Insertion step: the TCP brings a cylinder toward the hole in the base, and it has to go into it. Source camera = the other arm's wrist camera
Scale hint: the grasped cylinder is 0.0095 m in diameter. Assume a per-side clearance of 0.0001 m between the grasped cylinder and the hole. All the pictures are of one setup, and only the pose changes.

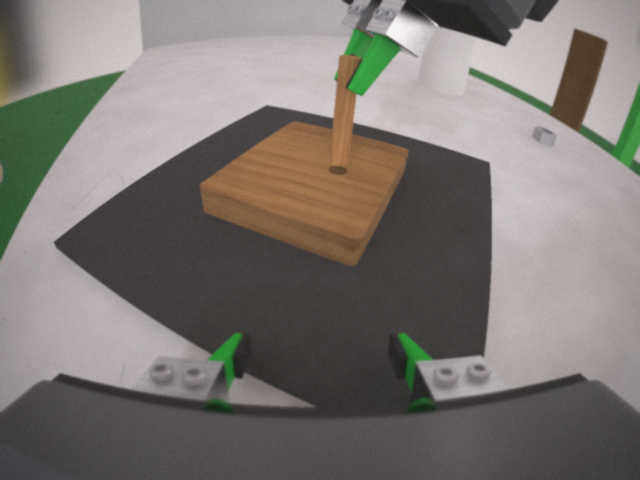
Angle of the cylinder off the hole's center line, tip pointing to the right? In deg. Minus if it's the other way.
0.0
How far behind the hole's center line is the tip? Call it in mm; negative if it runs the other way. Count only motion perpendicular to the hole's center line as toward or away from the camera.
0
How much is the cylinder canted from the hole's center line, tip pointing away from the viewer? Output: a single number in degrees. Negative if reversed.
0.0
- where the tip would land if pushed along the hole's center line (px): (337, 170)
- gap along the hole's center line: 5 mm

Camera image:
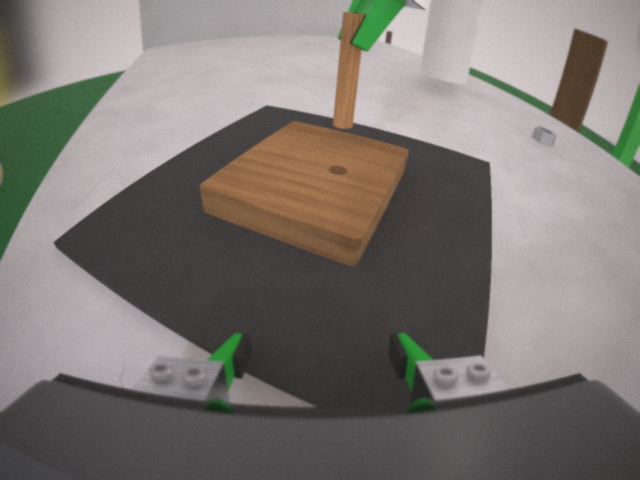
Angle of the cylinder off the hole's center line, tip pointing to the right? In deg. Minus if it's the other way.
0.1
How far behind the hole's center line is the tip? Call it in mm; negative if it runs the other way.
0
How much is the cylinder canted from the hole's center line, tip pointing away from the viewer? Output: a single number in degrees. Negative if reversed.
-0.2
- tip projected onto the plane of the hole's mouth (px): (337, 170)
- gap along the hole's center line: 25 mm

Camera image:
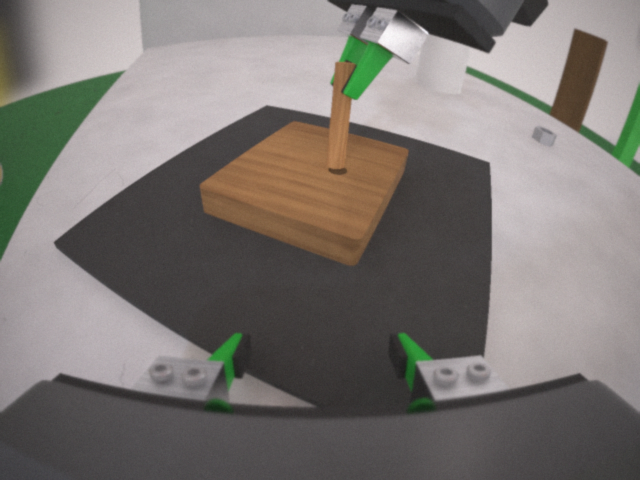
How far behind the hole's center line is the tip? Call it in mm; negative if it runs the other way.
4
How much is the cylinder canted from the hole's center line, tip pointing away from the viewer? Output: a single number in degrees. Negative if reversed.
-5.4
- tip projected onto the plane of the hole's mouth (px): (335, 166)
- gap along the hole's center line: 1 mm

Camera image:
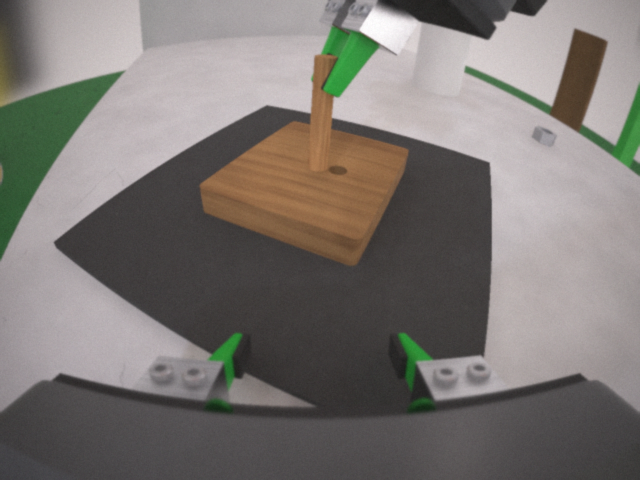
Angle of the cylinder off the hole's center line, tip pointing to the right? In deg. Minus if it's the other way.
0.1
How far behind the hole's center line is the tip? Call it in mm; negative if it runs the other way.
-9
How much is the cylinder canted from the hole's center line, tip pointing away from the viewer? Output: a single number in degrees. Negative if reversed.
0.1
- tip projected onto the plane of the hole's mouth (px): (316, 176)
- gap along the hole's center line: 6 mm

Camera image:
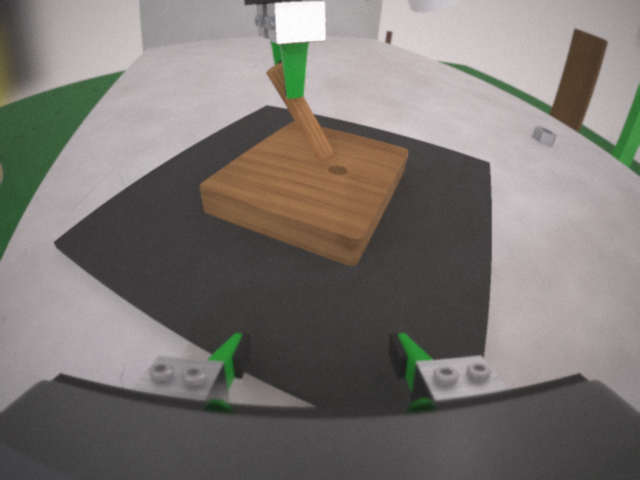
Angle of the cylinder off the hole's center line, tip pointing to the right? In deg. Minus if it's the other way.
28.0
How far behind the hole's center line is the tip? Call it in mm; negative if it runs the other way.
9
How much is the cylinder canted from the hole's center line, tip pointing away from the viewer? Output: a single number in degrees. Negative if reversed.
11.4
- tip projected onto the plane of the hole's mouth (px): (324, 161)
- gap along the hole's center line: 5 mm

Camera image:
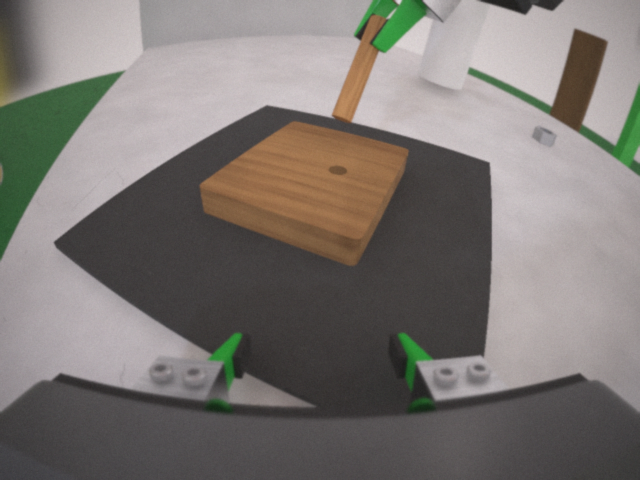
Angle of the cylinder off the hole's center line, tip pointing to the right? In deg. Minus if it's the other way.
-14.4
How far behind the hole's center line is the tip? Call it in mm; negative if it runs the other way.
-8
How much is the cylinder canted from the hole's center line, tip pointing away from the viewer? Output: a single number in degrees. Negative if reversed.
-29.7
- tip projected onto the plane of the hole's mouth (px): (335, 178)
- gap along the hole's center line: 31 mm

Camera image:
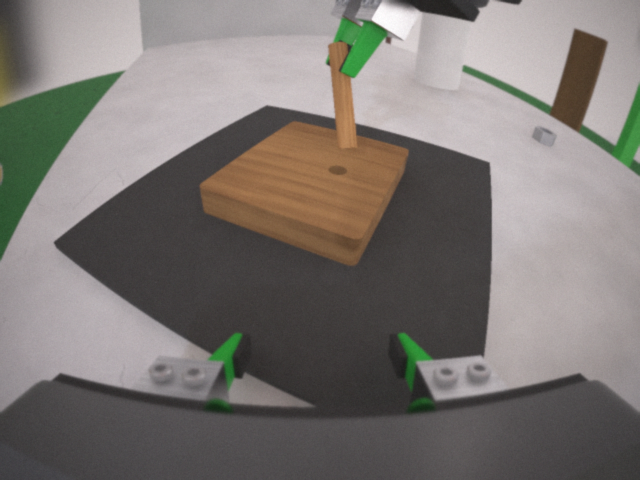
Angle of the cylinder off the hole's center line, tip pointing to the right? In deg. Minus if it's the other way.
11.5
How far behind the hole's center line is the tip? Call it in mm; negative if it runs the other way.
0
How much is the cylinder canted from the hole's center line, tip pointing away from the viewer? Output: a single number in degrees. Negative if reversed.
-25.8
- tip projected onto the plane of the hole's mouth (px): (344, 171)
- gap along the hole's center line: 13 mm

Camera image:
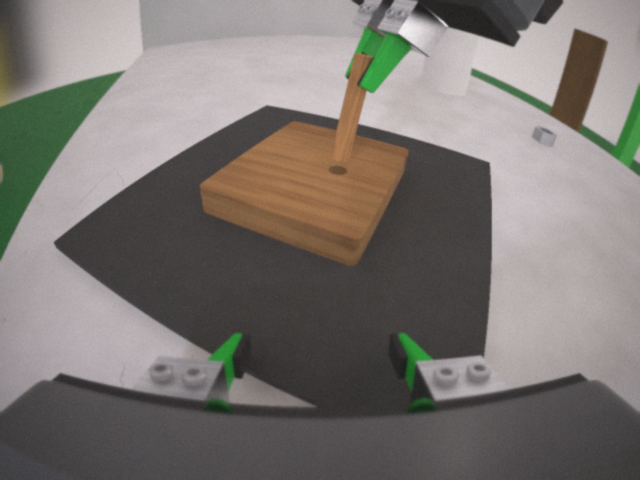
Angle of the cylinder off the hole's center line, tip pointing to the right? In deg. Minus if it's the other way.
-6.8
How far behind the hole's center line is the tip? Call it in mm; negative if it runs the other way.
3
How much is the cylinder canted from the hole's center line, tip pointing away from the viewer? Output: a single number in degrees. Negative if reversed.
-2.3
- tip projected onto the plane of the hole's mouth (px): (338, 167)
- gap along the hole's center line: 6 mm
